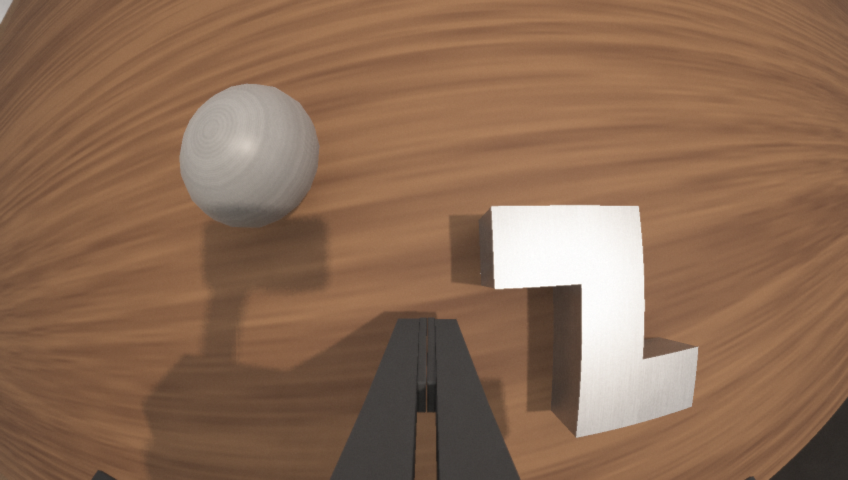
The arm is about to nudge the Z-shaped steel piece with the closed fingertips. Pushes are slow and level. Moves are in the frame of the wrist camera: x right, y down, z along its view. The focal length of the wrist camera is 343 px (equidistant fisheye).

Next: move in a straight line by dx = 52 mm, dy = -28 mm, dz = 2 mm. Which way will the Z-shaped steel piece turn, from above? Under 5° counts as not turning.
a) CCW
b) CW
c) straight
b

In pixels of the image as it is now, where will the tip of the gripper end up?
(583, 240)

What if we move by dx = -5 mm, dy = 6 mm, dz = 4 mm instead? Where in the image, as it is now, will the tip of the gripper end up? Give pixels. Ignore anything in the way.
(412, 345)
